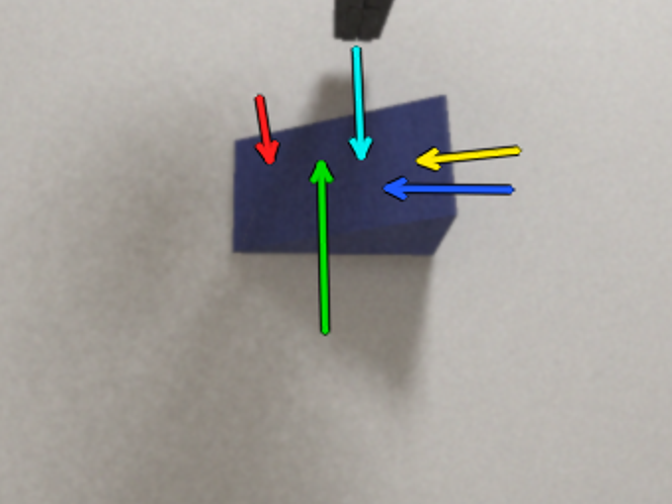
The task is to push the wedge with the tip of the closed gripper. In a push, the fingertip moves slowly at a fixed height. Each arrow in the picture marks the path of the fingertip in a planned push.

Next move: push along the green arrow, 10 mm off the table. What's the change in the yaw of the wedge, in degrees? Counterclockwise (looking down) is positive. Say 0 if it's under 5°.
-37
